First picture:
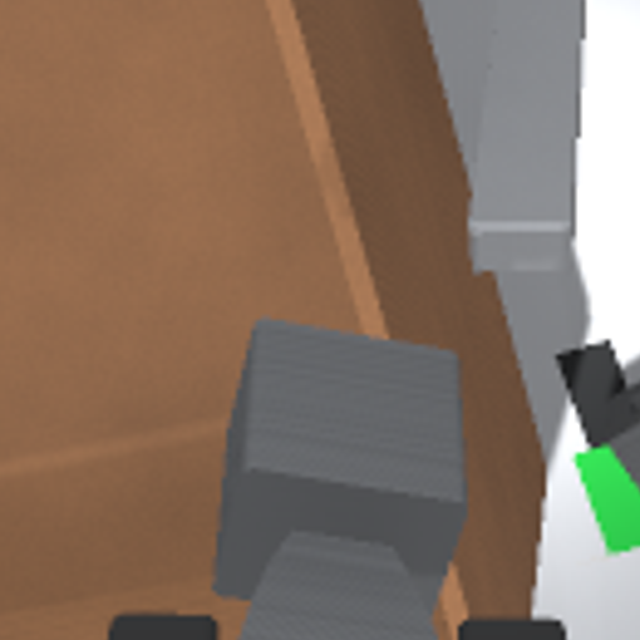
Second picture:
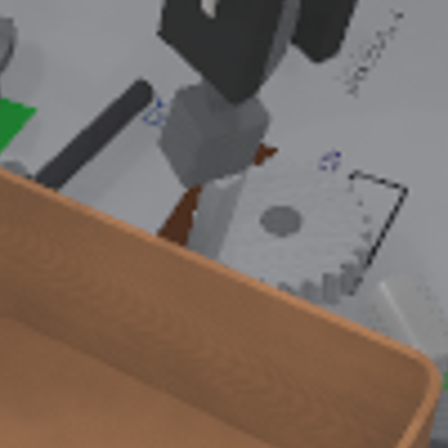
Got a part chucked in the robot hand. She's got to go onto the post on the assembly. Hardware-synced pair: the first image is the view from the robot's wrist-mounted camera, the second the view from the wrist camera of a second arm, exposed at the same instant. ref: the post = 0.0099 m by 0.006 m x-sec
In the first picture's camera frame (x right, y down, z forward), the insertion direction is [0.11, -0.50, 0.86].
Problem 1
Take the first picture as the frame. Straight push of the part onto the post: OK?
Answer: No. Swing the part's tail end 7° left, pivoting on its leading end. Roll it 18° counterclockwise, as seen from its tail end. Move the part 14.5 mm right and 3.2 mm to the near side. Then push it straight on.
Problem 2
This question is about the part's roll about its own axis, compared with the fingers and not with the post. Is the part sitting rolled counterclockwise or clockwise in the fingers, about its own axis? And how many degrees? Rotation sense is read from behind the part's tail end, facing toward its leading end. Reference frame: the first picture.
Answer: Clockwise, 12°
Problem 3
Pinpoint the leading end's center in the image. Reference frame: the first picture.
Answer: (341, 394)
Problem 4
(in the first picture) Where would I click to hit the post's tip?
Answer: (520, 251)
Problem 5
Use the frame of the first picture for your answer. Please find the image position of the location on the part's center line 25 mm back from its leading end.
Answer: (337, 609)
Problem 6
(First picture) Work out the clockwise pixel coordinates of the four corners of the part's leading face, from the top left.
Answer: (255, 314), (461, 350), (422, 470), (225, 437)
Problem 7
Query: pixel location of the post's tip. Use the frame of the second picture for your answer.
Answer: (228, 171)
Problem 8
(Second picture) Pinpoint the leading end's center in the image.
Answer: (202, 157)
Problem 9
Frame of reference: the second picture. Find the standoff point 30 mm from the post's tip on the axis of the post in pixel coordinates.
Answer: (251, 100)
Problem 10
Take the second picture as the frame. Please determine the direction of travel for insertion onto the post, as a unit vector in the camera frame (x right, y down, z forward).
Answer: [-0.18, 0.45, 0.87]
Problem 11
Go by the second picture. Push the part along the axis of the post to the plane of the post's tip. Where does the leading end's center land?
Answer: (189, 203)
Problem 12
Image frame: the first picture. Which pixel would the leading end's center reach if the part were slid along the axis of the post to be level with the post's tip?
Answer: (369, 255)
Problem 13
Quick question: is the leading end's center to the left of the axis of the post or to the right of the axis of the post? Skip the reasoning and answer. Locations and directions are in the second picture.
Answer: Left
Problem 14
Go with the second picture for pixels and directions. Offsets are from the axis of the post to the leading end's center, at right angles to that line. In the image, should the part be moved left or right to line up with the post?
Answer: Right
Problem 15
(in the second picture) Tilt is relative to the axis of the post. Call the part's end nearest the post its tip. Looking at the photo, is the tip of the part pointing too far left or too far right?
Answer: It's pointing too far left.
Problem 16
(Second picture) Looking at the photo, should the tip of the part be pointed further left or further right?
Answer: It should be pointed further right.
